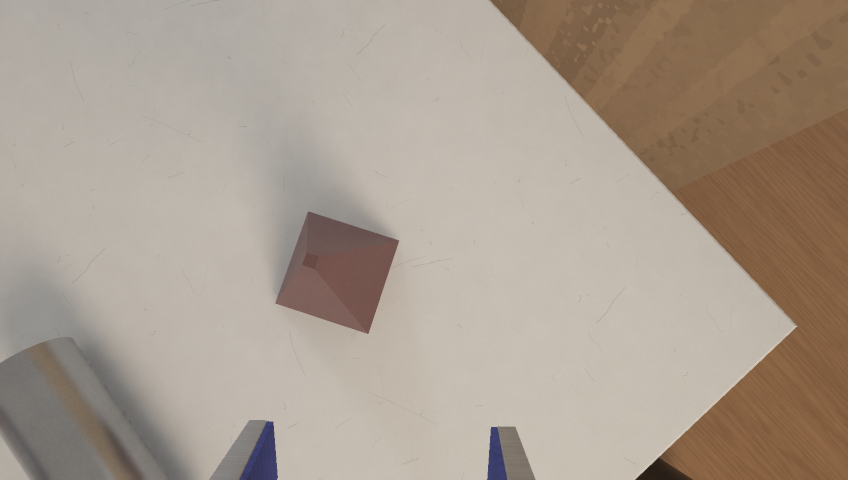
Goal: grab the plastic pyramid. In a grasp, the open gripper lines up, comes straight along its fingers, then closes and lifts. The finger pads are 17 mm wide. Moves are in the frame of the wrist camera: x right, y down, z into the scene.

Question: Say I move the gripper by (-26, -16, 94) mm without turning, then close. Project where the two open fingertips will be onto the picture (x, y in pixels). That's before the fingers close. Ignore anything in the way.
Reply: (277, 323) and (400, 326)

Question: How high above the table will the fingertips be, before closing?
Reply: 31 mm

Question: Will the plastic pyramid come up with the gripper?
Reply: No.
